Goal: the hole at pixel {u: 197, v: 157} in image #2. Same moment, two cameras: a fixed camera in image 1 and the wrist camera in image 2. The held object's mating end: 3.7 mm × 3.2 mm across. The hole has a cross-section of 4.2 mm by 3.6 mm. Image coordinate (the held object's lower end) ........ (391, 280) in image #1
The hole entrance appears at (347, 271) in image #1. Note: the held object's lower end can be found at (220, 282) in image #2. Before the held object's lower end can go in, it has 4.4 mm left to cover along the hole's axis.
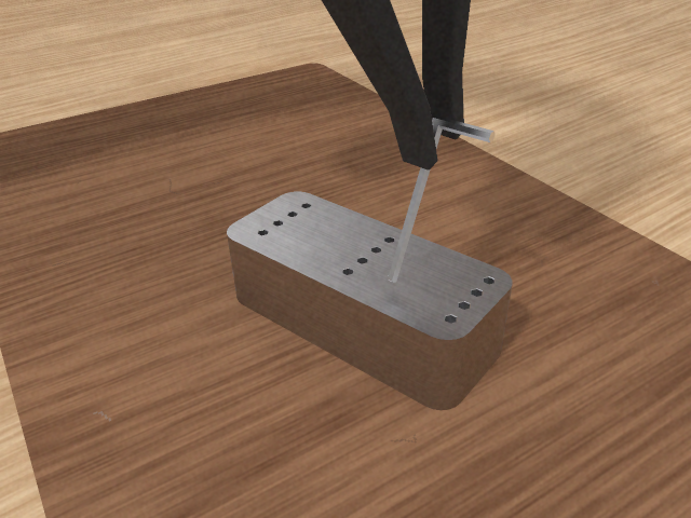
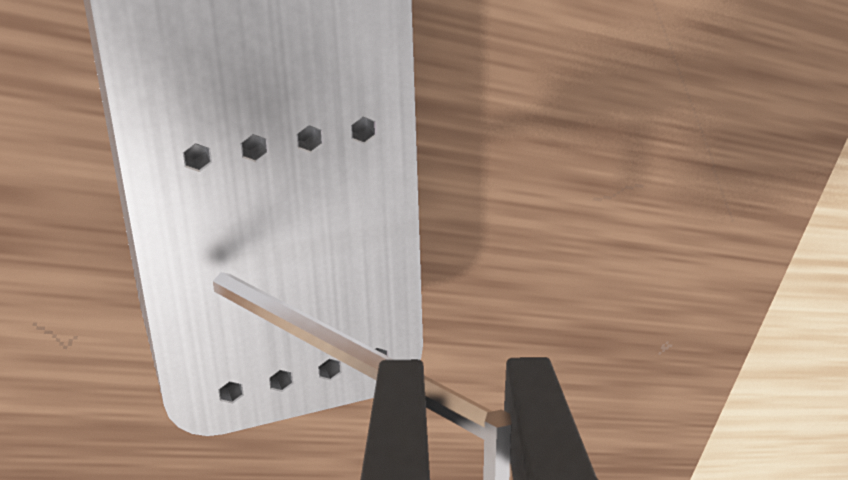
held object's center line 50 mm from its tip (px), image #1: (434, 136)
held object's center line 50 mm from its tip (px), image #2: (469, 415)
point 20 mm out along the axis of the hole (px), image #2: (222, 214)
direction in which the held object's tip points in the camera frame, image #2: [-0.73, -0.30, 0.61]
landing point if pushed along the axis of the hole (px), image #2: (215, 268)
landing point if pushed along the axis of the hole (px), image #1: (391, 290)
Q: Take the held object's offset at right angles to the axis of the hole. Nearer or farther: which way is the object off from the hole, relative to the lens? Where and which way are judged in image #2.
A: Farther
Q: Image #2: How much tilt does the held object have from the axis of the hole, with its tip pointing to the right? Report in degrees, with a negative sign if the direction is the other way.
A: -26.3
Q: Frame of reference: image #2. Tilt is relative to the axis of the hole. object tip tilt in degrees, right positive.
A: -26.3
